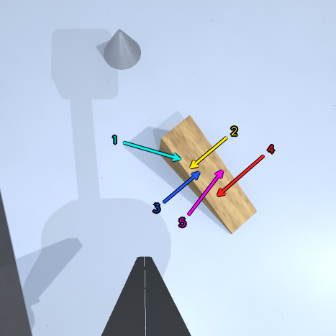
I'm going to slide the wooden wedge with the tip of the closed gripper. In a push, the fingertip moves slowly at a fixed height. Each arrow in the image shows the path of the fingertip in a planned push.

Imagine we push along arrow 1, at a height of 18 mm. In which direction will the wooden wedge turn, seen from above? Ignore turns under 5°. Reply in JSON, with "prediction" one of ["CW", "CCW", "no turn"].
{"prediction": "CW"}
